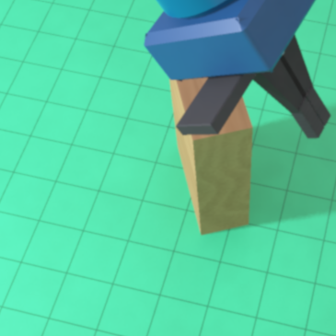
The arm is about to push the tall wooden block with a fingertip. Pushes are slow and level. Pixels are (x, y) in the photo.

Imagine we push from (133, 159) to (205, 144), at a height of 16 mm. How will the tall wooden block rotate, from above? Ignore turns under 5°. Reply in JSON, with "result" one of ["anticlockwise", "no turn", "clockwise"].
{"result": "clockwise"}
